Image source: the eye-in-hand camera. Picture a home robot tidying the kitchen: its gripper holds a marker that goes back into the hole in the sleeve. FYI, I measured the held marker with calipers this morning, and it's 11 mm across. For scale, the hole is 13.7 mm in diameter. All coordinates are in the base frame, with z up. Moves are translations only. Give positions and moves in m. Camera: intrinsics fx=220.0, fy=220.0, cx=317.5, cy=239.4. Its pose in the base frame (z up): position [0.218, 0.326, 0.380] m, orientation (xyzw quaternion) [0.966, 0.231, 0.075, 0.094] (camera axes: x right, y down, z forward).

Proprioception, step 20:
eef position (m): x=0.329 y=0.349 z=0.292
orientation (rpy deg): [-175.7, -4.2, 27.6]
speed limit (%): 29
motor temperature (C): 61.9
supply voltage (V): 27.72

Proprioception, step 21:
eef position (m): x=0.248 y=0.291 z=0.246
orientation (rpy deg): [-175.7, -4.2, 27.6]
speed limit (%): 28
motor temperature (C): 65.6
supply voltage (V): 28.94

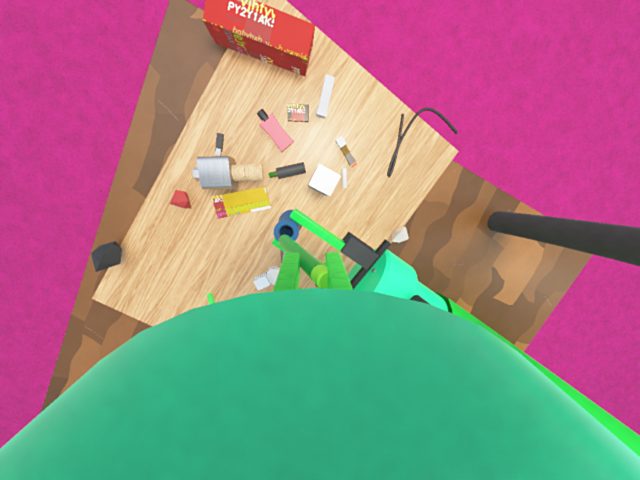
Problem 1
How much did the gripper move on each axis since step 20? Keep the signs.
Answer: x=-0.081 y=-0.058 z=-0.046
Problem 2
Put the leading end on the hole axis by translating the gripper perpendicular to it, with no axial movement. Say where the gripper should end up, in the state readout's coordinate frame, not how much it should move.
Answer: x=0.253 y=0.296 z=0.247
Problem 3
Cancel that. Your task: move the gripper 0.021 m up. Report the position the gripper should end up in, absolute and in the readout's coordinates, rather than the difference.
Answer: x=0.248 y=0.291 z=0.267
